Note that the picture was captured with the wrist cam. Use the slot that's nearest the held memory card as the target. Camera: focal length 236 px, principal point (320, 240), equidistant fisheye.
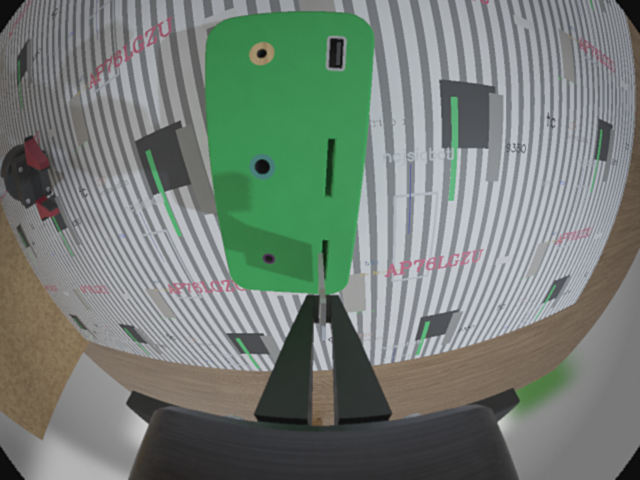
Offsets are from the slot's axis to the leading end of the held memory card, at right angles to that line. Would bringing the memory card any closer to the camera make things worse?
No
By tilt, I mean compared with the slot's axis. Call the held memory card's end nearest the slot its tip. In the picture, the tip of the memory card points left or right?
left
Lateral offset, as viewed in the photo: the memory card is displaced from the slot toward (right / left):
Left
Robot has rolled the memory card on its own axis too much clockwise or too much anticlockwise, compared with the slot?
anticlockwise
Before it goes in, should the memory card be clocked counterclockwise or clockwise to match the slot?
clockwise
